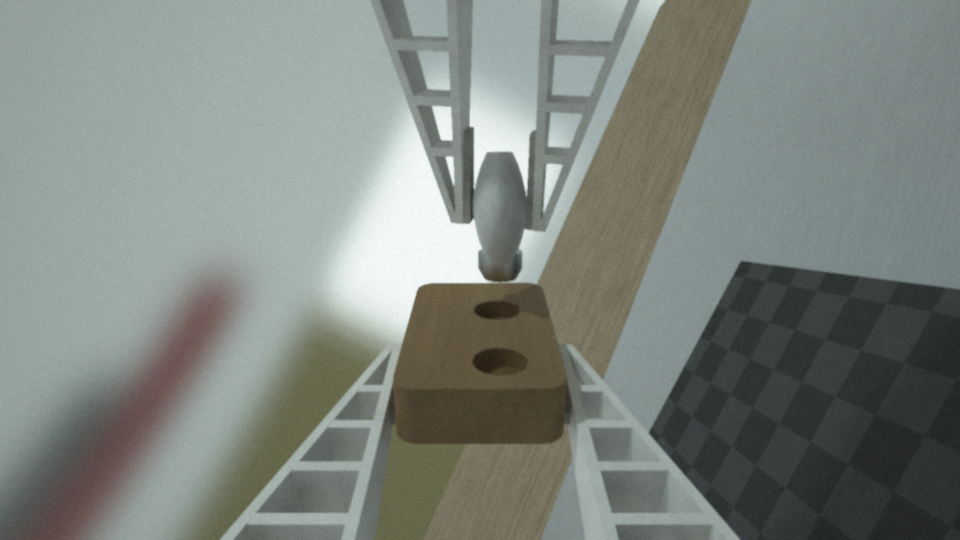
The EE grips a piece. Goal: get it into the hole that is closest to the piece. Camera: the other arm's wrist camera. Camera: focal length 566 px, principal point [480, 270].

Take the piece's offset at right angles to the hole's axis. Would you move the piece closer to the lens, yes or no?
Yes
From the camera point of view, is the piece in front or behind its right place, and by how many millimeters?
Behind, 5 mm
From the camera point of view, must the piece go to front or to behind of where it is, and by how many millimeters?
To front, 5 mm
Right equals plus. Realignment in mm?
-1 mm
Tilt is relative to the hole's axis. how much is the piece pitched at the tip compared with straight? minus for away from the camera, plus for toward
+7°
